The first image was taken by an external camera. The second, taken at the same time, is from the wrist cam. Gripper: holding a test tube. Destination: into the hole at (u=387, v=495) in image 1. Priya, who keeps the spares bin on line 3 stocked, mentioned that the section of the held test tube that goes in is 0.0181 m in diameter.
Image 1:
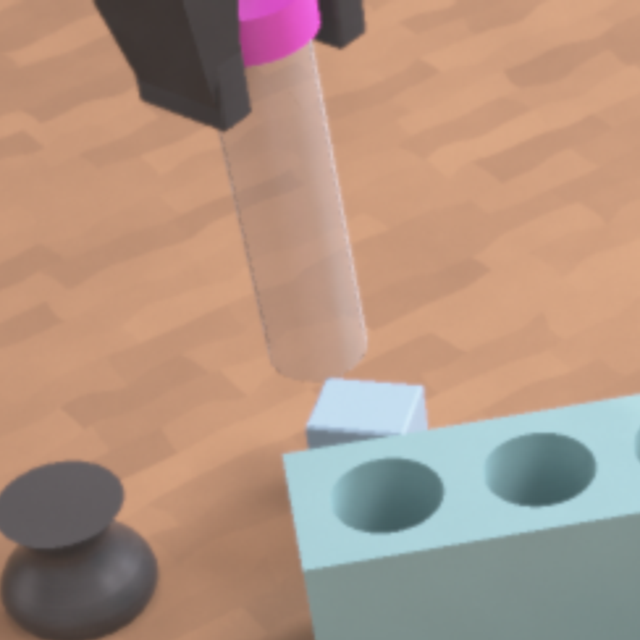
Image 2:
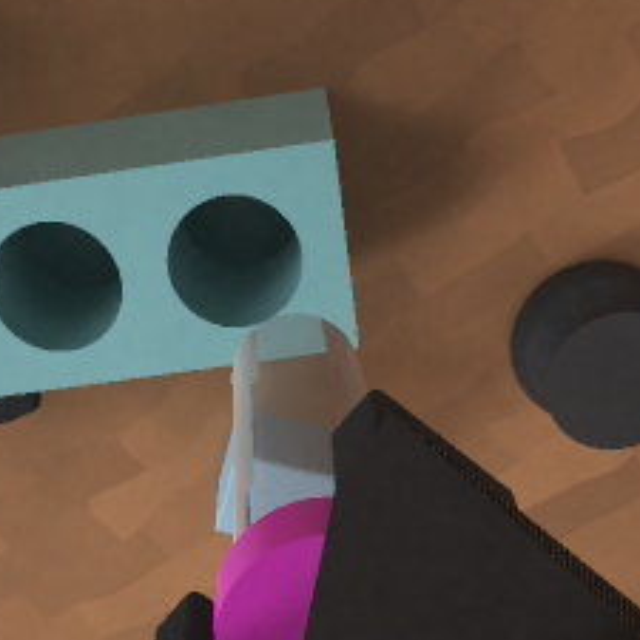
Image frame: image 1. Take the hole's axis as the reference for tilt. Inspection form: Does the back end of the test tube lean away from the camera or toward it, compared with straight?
The back end leans 2° toward the camera.

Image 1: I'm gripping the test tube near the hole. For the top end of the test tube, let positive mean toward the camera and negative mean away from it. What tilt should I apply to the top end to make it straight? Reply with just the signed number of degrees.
-2

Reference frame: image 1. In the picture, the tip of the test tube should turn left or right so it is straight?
left

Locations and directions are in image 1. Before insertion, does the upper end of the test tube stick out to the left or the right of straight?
left

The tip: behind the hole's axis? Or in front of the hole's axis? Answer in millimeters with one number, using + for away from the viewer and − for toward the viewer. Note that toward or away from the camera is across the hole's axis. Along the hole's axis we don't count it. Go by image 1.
+8

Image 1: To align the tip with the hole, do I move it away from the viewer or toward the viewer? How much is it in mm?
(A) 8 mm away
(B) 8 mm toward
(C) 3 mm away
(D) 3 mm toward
B
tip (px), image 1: [319, 352]
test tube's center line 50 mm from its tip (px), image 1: [271, 119]
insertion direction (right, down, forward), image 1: [0.06, 0.71, 0.70]
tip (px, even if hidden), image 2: [295, 372]
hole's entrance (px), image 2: [234, 262]
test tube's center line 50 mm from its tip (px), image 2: [316, 522]
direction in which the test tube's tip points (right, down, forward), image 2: [-0.03, -0.44, 0.90]
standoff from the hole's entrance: 29 mm
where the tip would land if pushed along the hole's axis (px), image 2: [293, 308]
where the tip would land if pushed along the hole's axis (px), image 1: [337, 472]
